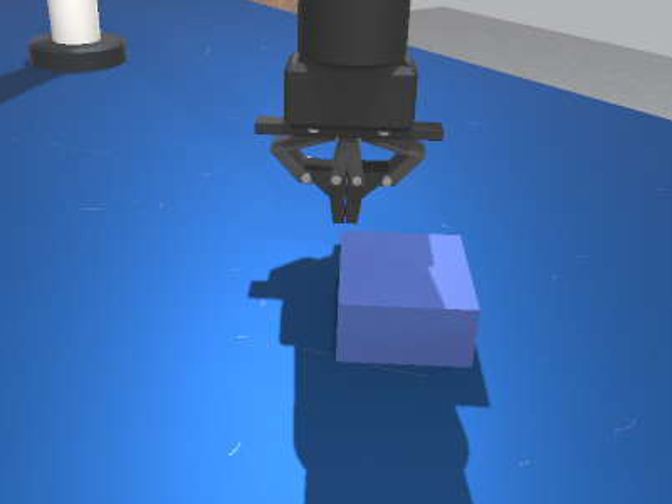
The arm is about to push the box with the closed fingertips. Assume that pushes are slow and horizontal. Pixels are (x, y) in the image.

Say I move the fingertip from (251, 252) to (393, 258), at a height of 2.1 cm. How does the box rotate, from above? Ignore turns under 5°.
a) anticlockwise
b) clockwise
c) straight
b

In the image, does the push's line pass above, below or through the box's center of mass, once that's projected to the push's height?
Above it
